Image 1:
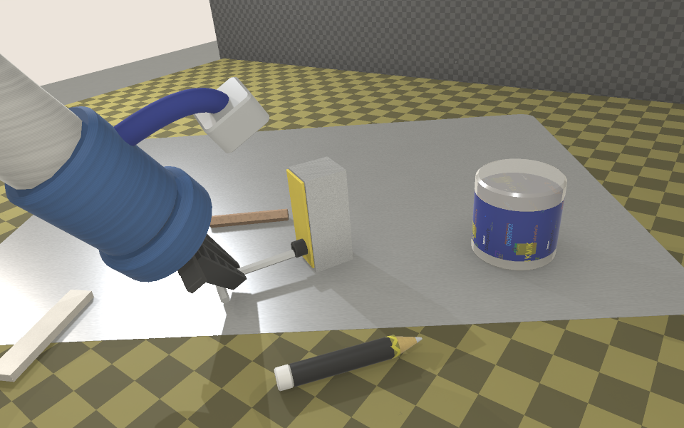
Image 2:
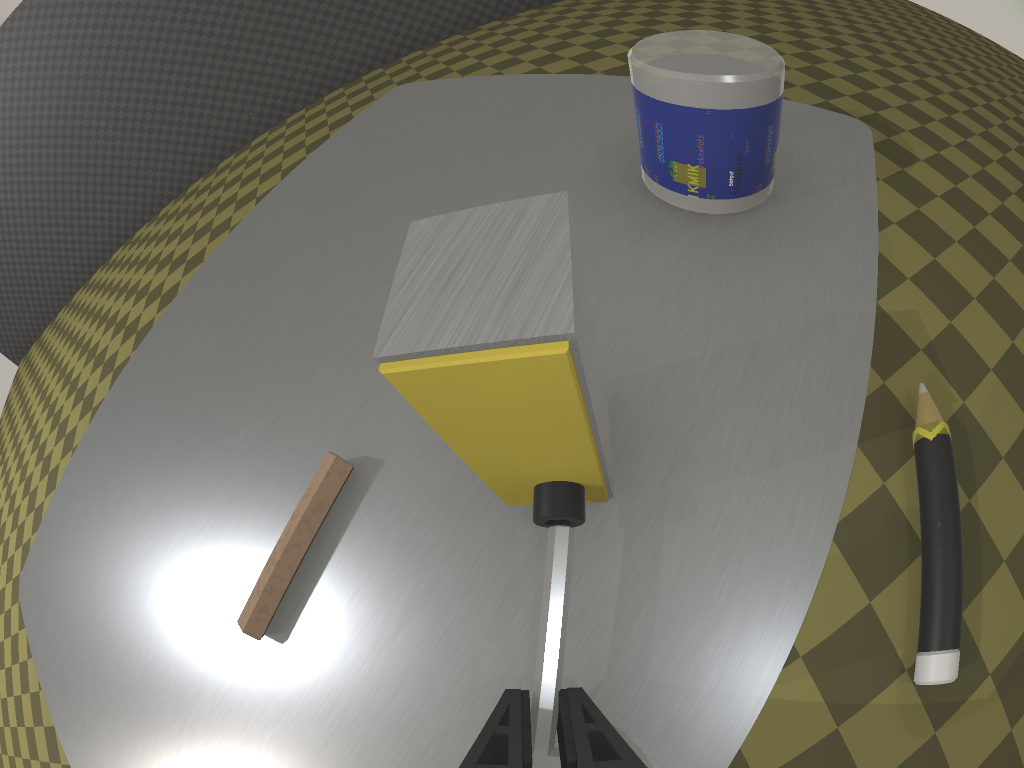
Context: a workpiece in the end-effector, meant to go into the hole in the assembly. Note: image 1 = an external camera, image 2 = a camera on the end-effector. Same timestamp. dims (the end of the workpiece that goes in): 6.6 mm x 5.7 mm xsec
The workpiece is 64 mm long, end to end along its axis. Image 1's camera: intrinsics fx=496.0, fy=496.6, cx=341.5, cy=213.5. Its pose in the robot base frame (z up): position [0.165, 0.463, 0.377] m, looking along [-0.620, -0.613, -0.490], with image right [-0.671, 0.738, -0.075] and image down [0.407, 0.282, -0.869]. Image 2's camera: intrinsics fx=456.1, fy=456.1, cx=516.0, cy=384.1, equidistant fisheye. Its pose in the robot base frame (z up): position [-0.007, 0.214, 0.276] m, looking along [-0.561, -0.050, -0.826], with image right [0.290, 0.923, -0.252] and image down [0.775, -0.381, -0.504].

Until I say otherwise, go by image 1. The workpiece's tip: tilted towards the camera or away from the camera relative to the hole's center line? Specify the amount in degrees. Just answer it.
5° towards
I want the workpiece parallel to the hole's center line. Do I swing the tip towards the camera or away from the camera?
Away
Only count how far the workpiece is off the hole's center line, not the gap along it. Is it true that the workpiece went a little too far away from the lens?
Yes
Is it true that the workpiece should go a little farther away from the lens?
No
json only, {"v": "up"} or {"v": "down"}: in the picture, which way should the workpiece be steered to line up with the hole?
{"v": "up"}
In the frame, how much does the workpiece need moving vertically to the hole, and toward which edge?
2 mm, toward the top edge
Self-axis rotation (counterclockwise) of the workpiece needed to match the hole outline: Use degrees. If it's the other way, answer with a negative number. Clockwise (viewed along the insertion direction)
+15
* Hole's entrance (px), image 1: (294, 249)
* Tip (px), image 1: (294, 253)
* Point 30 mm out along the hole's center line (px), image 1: (257, 262)
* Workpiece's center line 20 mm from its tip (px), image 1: (269, 261)
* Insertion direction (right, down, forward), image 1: [0.88, -0.29, 0.37]
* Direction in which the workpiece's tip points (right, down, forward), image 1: [0.91, -0.30, 0.29]
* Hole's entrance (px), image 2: (559, 523)
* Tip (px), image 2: (561, 527)
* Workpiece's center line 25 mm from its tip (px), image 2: (553, 624)
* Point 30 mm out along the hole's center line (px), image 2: (556, 643)
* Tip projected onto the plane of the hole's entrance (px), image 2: (561, 525)
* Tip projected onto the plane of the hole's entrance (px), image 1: (294, 253)
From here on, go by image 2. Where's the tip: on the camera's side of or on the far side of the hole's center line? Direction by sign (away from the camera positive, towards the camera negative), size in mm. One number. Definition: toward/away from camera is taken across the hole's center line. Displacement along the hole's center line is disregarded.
+3
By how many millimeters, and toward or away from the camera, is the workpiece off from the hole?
3 mm away from the camera.
